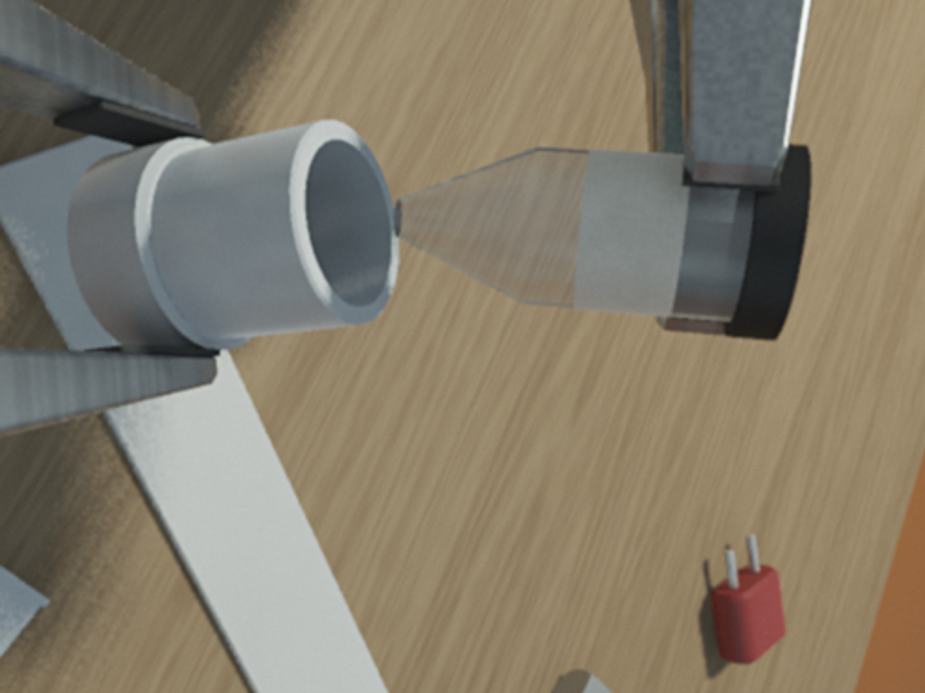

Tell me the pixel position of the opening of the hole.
(351, 224)
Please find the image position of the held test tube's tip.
(398, 217)
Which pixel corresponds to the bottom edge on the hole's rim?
(366, 306)
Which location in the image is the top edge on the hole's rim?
(336, 138)
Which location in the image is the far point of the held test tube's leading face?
(402, 216)
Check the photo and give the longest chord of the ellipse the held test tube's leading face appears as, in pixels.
39
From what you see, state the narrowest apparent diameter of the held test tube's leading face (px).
9
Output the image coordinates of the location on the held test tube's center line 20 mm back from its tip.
(565, 229)
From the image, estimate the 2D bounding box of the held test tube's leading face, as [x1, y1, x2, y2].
[393, 198, 402, 237]
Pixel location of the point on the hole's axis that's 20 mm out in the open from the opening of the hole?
(501, 200)
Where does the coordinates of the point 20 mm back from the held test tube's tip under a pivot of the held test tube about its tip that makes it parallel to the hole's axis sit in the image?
(556, 192)
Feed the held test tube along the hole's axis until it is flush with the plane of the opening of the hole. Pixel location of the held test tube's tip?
(349, 225)
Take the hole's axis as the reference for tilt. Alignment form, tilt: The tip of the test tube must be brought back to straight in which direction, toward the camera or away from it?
The tip must be brought back 14° away from the camera.
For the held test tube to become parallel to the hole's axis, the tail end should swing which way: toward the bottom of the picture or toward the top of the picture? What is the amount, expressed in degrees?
12 deg up
